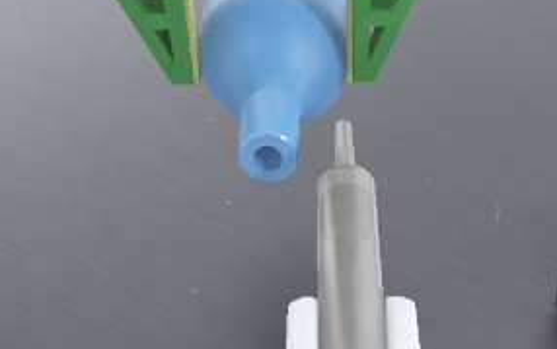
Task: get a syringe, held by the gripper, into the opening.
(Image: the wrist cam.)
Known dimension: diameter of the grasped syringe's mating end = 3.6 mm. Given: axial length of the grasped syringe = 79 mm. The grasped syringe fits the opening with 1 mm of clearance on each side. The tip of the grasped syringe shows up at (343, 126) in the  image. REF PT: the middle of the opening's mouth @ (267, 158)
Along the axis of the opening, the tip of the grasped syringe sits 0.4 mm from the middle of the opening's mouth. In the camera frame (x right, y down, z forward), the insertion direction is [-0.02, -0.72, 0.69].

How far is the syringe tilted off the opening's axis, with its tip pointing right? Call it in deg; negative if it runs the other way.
0
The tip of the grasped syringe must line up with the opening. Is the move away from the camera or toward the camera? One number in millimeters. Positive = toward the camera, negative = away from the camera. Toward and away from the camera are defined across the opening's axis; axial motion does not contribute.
-7.9
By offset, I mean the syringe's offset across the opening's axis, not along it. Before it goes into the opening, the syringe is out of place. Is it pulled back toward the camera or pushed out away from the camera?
Pulled back
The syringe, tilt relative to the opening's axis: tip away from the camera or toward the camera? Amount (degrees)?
toward, 2°
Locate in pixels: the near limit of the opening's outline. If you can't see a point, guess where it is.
(267, 146)
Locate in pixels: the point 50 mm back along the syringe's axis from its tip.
(351, 323)
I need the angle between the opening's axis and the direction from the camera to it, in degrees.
35°
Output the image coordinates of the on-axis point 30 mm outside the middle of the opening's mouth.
(261, 261)
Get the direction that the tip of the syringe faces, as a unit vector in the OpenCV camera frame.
[-0.03, -0.75, 0.66]
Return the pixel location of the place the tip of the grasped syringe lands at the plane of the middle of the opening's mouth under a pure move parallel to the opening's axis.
(343, 125)
